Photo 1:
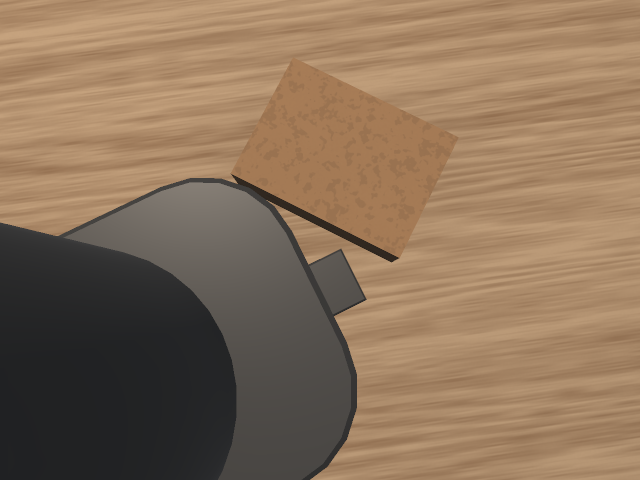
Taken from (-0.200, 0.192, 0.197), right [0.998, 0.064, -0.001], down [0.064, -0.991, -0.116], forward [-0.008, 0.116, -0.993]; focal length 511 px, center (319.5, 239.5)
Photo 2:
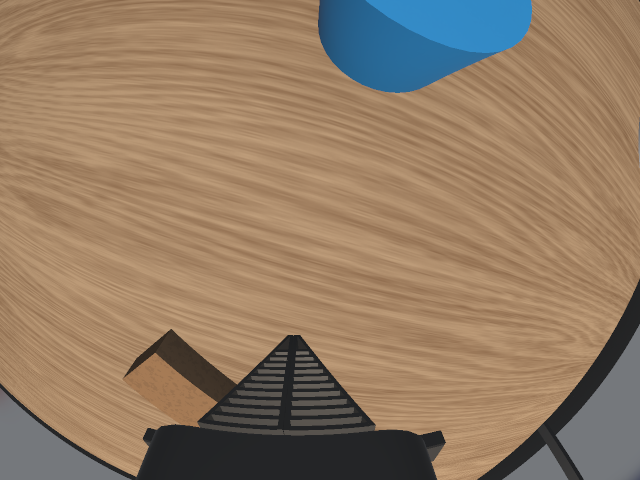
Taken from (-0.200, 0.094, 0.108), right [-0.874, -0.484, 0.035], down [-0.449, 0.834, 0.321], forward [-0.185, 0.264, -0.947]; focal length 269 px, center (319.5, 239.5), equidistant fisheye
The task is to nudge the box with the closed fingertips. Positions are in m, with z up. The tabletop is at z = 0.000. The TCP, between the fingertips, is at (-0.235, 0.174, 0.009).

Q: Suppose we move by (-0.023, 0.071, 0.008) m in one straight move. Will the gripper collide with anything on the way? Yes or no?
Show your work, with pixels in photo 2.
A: Path of the gripper's tip: (295, 347) to (279, 436)
Height above the table: 0.009 m to 0.017 m
Nothing is in the way.
Answer: No

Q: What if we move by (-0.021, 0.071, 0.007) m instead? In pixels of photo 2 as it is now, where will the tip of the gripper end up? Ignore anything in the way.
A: (276, 433)

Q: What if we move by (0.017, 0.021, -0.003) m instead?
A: (247, 356)

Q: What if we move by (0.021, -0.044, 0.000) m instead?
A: (296, 254)
